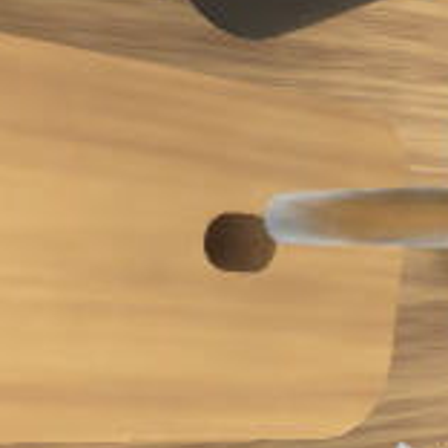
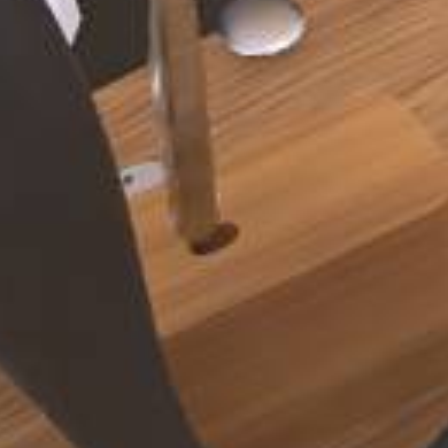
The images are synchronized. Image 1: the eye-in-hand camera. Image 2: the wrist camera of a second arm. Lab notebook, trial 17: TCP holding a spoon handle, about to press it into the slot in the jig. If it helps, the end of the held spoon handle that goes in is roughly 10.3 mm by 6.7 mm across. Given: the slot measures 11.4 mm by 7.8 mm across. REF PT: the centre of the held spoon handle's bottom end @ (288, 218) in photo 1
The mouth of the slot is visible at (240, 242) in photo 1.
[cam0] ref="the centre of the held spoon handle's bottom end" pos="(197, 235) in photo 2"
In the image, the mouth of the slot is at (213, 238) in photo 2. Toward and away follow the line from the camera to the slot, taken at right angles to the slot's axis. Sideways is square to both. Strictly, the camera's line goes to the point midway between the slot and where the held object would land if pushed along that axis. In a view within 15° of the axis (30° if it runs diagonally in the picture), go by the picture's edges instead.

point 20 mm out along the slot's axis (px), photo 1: (335, 252)
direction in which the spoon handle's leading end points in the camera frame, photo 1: [-0.58, 0.00, 0.81]
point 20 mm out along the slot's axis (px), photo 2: (183, 164)
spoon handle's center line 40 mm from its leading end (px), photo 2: (177, 61)
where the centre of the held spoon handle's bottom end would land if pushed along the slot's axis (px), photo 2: (206, 255)
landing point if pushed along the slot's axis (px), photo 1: (262, 216)

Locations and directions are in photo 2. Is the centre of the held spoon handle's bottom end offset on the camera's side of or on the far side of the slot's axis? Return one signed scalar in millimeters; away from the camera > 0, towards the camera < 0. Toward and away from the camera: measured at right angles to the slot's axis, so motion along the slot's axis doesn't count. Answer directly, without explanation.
-4.0

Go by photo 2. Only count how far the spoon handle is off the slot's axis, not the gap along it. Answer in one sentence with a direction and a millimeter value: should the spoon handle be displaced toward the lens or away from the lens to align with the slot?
It should be displaced 4.0 mm away from the lens.

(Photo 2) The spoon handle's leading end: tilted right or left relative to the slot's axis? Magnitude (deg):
left, 12°

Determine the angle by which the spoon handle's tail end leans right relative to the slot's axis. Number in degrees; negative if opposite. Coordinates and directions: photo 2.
+12

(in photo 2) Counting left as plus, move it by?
-2.8 mm

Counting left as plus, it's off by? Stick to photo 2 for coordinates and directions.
2.8 mm

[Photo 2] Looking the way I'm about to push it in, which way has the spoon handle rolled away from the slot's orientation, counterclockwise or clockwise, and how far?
Counterclockwise, 7°.

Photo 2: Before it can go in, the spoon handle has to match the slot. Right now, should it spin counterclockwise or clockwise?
clockwise

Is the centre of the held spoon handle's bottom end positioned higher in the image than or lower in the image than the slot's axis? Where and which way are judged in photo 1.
higher

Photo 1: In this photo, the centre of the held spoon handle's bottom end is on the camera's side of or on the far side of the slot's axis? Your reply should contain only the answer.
far side

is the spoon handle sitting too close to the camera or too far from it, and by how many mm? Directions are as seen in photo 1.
too far from the camera, 3.0 mm
